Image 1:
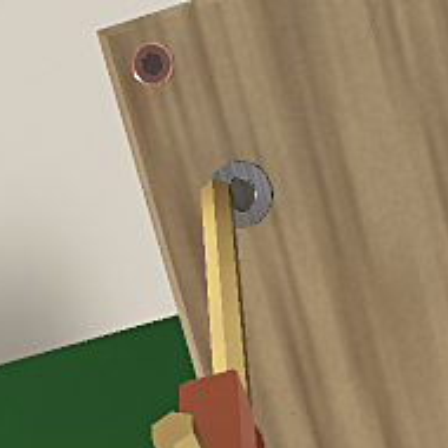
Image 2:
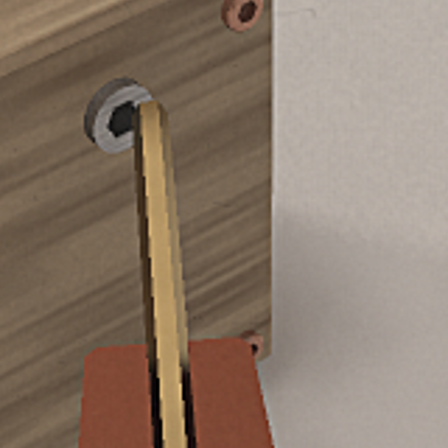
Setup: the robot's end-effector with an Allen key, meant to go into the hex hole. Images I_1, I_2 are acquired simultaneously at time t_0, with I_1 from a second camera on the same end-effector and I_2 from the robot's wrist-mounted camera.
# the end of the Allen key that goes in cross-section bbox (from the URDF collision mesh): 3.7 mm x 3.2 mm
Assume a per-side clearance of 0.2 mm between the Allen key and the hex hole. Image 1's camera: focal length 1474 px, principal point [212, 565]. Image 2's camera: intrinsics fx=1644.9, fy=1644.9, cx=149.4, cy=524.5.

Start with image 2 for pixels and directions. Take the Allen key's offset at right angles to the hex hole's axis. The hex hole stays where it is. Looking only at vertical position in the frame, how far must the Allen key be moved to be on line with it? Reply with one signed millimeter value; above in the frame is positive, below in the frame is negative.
-2.1 mm

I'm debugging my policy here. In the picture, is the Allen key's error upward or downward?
Upward

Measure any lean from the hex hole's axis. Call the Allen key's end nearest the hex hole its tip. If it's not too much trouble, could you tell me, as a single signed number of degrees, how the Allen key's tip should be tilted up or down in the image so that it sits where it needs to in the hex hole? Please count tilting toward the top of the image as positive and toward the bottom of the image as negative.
-25°

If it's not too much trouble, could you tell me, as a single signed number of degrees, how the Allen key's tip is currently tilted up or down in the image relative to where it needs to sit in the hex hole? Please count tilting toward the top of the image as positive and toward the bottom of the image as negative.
+25°

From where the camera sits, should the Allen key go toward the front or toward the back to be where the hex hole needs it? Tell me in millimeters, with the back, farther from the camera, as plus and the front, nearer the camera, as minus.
+0.9 mm

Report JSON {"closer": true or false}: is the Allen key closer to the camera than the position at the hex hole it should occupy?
{"closer": true}

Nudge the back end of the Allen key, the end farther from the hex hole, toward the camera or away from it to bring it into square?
Away from it

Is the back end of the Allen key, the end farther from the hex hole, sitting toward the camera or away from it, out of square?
Toward the camera
